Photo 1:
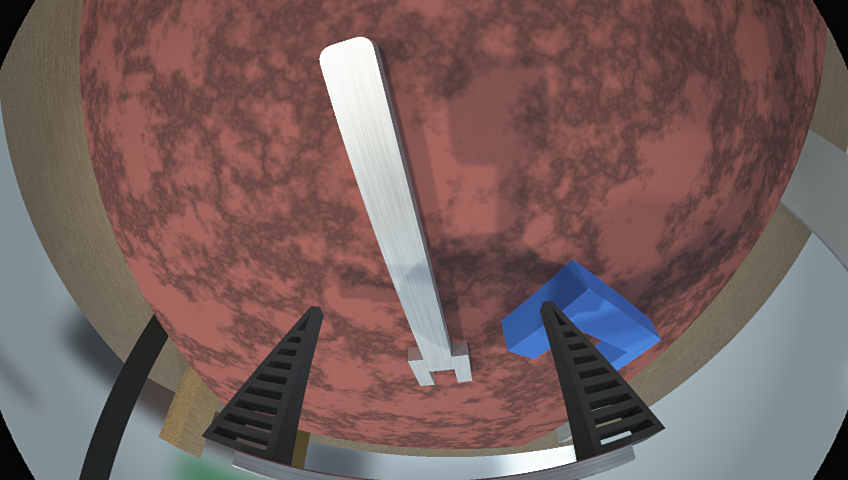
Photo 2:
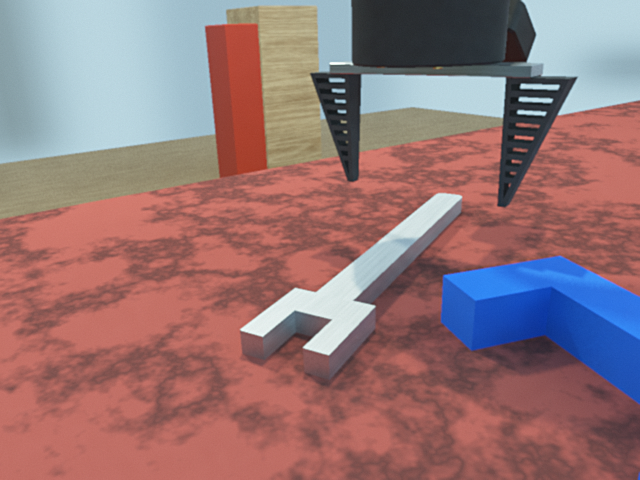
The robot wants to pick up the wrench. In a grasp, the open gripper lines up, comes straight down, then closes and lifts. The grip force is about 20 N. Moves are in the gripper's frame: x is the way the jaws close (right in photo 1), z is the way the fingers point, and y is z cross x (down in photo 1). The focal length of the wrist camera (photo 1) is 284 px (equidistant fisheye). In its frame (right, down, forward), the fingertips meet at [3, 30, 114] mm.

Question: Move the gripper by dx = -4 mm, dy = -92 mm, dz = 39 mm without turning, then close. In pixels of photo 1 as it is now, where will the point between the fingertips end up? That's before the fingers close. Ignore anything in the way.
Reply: [415, 60]

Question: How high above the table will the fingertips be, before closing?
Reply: 3 mm

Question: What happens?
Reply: It swings in the fingers, since they grip too far from its center of mass.

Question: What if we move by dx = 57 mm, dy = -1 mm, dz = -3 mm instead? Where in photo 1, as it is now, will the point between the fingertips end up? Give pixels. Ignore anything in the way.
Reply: [562, 309]

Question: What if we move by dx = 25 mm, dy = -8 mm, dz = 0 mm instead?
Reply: [495, 296]

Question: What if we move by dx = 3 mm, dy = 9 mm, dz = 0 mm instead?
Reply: [438, 325]
